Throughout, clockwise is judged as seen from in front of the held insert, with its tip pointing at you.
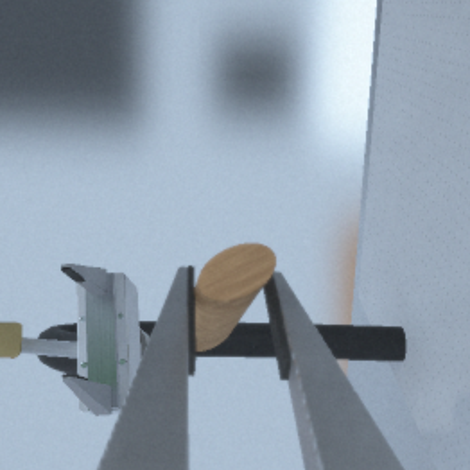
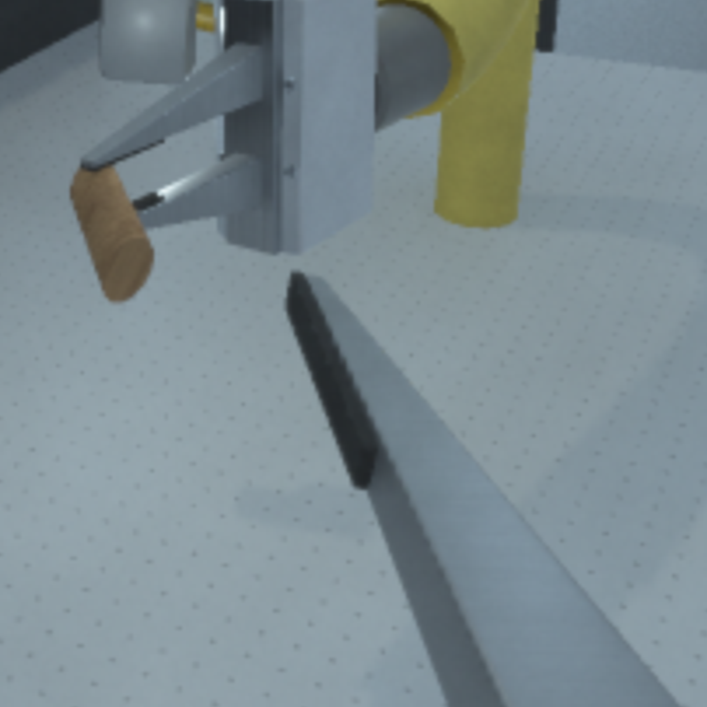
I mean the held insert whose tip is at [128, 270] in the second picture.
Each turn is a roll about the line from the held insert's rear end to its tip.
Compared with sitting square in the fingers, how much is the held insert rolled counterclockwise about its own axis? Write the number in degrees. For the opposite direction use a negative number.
-29
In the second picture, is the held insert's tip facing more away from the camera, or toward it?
toward
